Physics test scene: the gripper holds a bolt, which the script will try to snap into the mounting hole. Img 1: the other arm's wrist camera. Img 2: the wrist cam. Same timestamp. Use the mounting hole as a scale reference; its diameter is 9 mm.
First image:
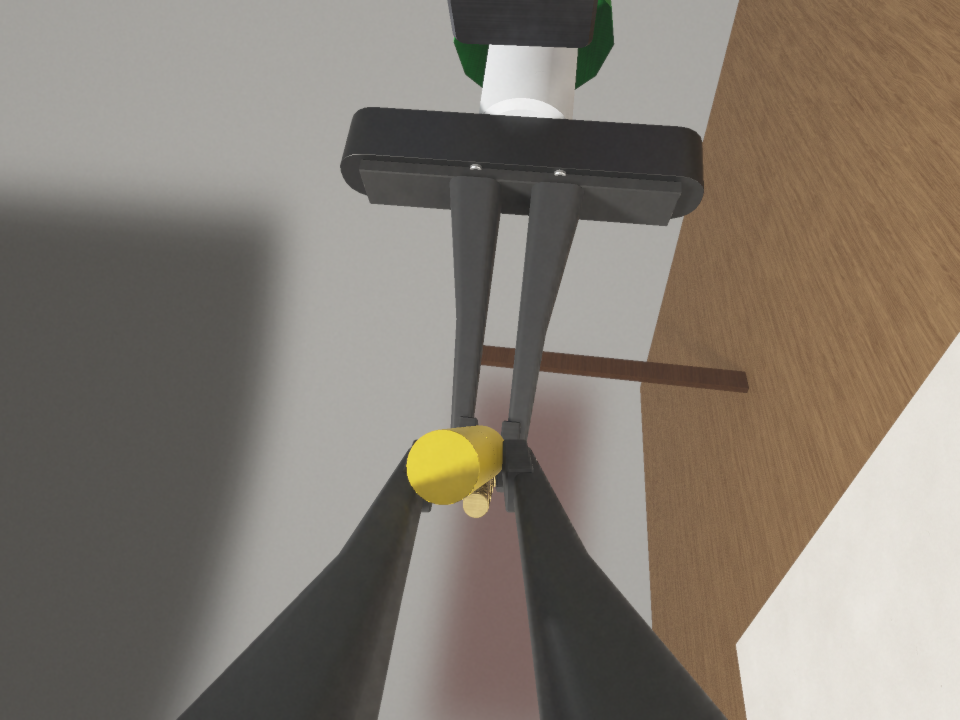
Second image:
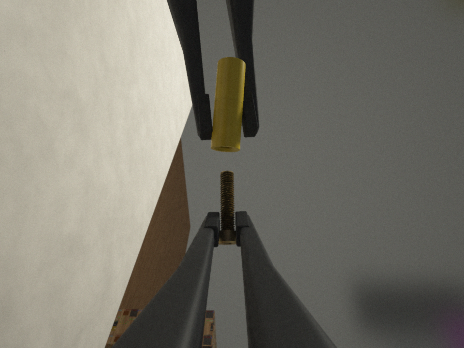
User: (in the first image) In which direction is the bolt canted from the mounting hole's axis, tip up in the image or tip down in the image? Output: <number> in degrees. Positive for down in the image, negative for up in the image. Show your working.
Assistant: Tip at (475, 505)
10 mm back along its center line: (478, 494)
If it were straight, that would be at (481, 500)
The difference has a component of 6.7 px up in the image
At about 3.26 px/mm, that's 6.7 / 3.26 = 2.1 mm
Its back end leans asin(2.1 / 10) = 12° that way, so its tip points down in the image
Final answer: 12
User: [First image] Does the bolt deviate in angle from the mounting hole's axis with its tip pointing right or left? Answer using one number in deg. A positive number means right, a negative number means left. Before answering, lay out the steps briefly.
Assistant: Tip at (475, 505)
10 mm back along its center line: (478, 494)
If it were straight, that would be at (481, 500)
The difference has a component of 2.0 px left
At about 3.16 px/mm, that's 2.0 / 3.16 = 0.6 mm
Its back end leans asin(0.6 / 10) = 3° that way, so its tip points right
Final answer: 3
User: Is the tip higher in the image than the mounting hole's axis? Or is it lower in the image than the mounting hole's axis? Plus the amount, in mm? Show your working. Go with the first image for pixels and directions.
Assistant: Tip at (475, 505), mounting hole at (480, 452)
Gap along the axis ≈ 10.2 mm
Pushed straight in, it lands at (469, 511)
Its miss has a component of 58.5 px down in the image
Scale that way ≈ 3.63 px/mm
Offset = 58.5 / 3.63 = 16.1 mm
Final answer: lower, 16.1 mm
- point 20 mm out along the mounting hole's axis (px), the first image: (490, 448)
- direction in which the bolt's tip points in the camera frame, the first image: [-0.09, 0.11, -0.99]
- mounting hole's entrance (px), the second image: (225, 149)
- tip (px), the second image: (227, 172)
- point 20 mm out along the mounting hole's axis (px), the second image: (222, 187)
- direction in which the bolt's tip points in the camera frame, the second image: [-0.02, -0.94, 0.33]
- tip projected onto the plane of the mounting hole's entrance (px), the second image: (228, 155)
